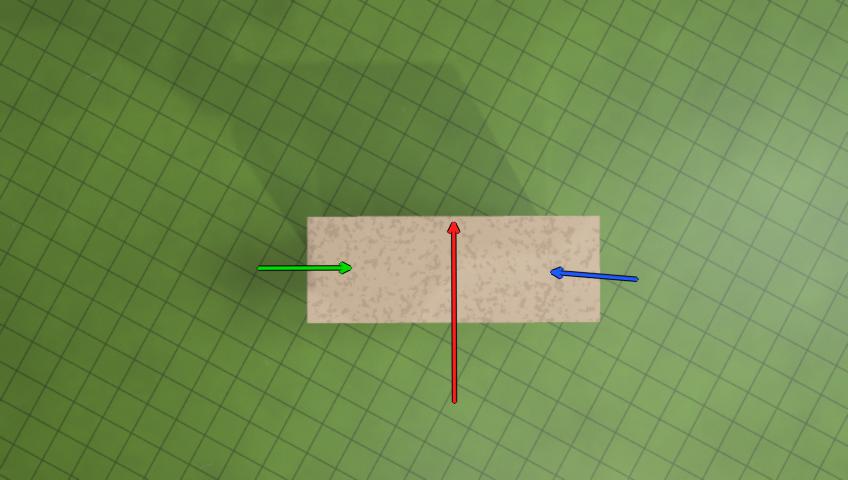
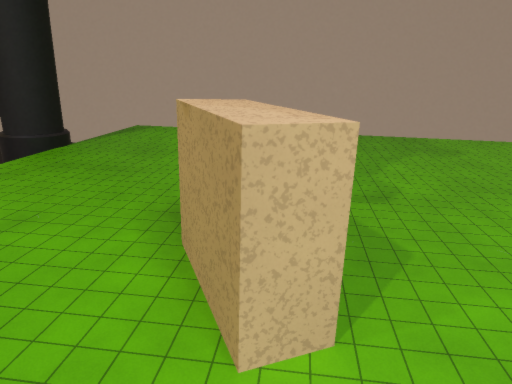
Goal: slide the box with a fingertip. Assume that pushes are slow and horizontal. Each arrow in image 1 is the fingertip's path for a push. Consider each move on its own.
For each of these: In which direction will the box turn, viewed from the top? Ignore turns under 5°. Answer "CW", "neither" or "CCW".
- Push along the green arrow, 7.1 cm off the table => neither
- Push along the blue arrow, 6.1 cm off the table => neither
